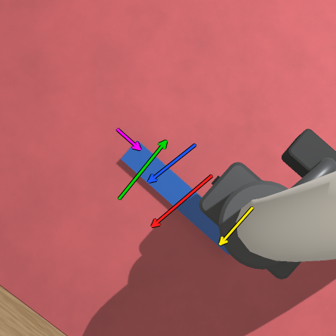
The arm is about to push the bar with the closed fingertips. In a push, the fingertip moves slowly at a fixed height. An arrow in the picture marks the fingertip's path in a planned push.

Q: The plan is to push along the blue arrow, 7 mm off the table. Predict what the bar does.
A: It slides, and turns counterclockwise by about 25° (seen from above).
